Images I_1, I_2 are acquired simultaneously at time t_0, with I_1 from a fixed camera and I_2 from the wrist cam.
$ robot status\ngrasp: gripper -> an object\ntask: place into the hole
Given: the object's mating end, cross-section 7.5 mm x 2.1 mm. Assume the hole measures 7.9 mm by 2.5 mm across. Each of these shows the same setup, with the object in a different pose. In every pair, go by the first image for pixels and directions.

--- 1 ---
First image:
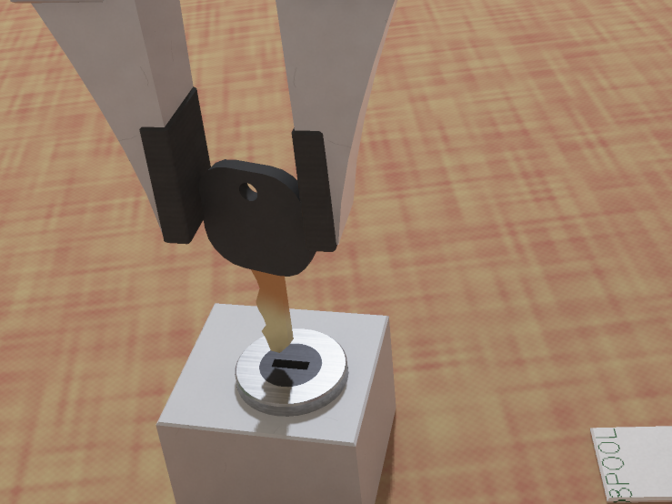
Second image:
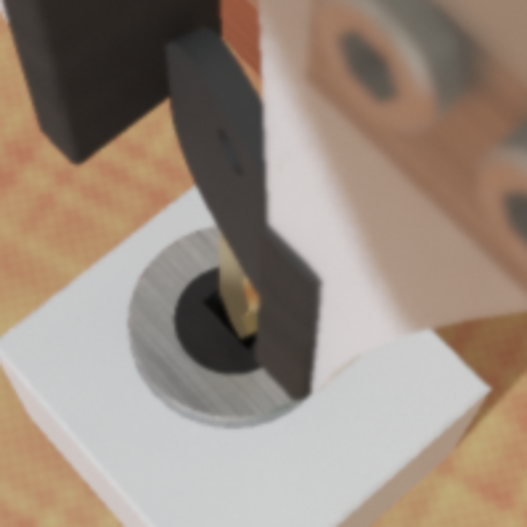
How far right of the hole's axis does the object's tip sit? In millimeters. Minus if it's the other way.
-2.2

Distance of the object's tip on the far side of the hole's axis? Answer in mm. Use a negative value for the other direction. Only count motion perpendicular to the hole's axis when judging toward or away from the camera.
1.4

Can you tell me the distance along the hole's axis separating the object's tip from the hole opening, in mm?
3.7

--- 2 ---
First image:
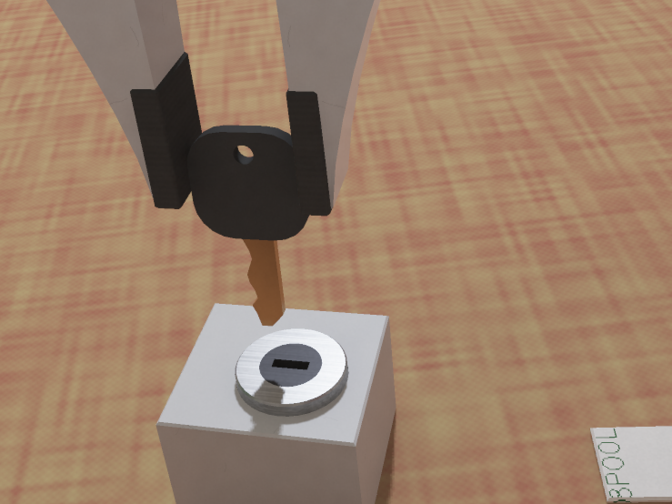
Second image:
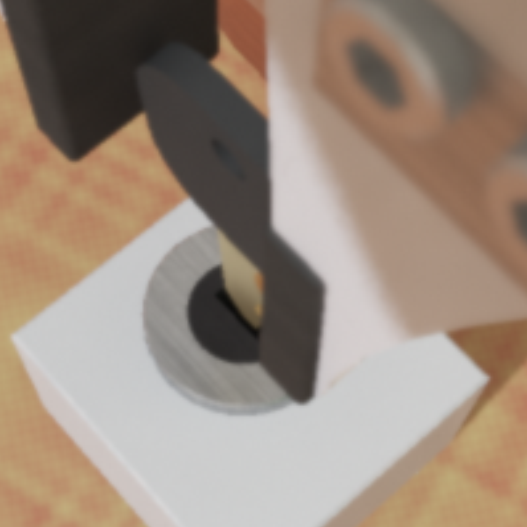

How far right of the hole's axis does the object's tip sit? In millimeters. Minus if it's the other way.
-3.3

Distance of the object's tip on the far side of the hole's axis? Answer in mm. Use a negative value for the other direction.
3.2

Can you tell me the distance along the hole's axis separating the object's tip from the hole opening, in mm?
9.5

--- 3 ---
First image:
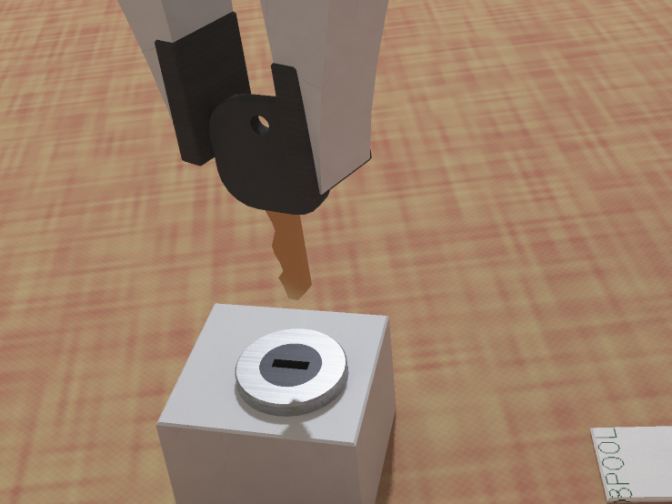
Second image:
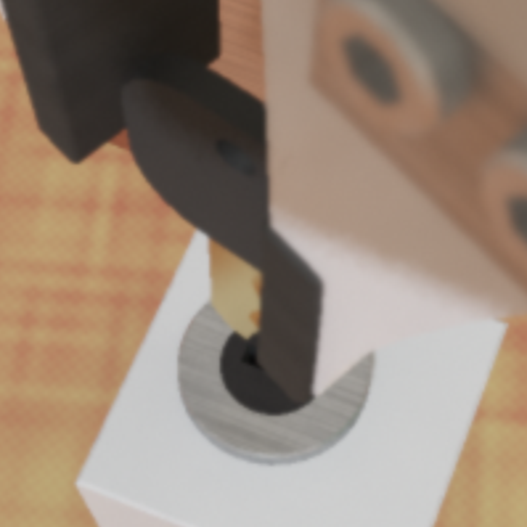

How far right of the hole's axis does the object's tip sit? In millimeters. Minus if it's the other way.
3.1

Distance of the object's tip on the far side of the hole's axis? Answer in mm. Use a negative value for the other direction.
2.1

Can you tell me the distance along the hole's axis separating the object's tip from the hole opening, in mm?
16.2

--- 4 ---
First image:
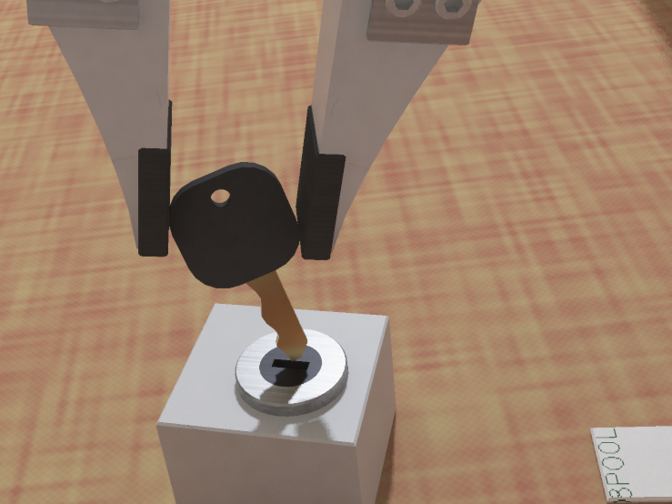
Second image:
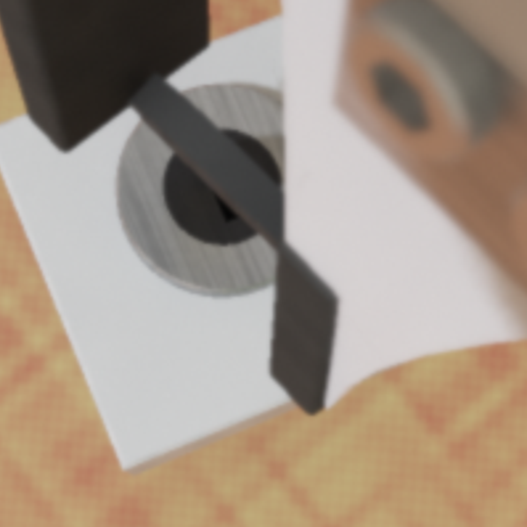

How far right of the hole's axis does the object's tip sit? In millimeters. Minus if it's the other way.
1.4

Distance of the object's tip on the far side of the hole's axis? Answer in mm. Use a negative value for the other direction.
0.4

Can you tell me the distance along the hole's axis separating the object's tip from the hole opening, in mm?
1.5

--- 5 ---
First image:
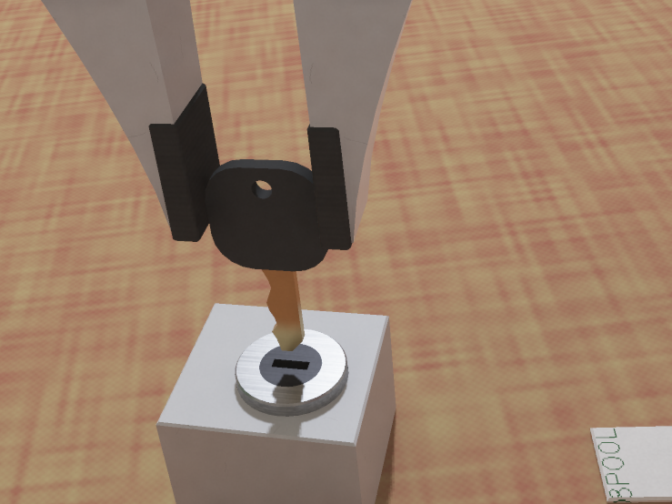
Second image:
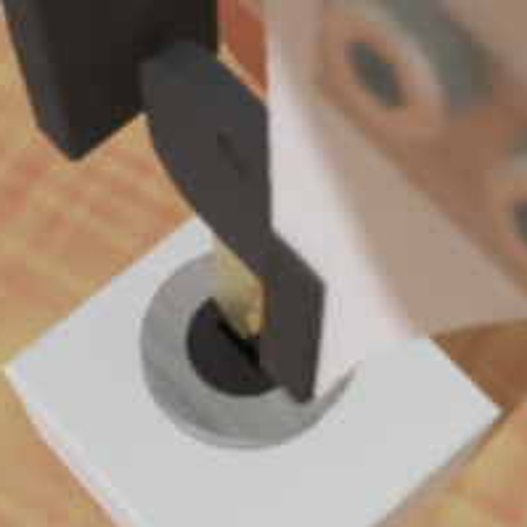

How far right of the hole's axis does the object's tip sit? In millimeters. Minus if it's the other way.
0.0

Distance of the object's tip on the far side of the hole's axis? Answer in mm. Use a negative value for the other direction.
0.0

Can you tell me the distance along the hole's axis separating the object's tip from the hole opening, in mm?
4.7
